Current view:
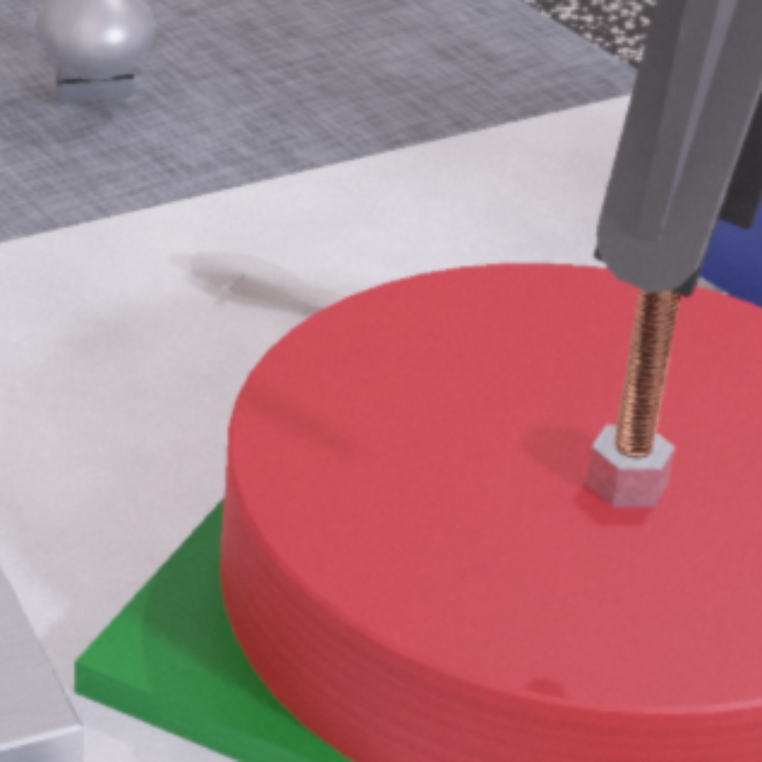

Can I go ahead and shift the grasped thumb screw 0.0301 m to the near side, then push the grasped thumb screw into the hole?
No. That move goes the wrong way. Move the grasped thumb screw 0.0301 m to the far side. Then push it straight in.
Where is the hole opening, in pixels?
[633, 446]
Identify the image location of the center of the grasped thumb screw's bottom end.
[633, 445]
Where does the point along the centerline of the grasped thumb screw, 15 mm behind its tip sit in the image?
[648, 362]
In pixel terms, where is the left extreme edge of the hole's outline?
[614, 443]
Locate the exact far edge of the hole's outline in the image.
[635, 435]
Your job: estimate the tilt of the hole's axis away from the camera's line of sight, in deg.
54°
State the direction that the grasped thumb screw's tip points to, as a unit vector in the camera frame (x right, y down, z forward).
[-0.04, 0.83, 0.55]
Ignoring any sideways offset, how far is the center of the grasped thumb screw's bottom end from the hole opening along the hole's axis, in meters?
0.0218 m
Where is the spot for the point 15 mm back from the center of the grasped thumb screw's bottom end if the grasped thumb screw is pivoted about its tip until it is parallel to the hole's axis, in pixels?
[647, 362]
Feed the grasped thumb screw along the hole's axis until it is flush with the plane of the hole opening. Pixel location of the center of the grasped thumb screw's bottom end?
[613, 558]
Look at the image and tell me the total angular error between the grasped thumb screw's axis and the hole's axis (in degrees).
0°
